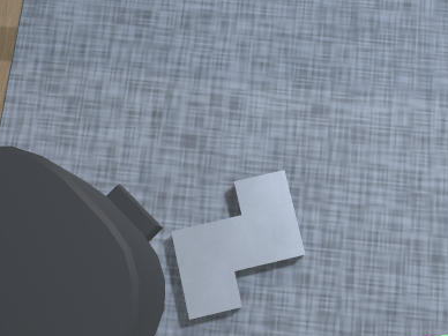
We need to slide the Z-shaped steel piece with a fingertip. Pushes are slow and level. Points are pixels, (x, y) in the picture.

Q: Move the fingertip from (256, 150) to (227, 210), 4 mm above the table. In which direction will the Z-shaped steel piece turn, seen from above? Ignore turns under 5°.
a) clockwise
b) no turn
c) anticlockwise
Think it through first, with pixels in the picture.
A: In the picture, it goes mostly down.
The center of mass is at (238, 243).
The push's line passes left of the center of mass.
Pushing down, left of the center of mass, turns it counterclockwise.
Answer: c
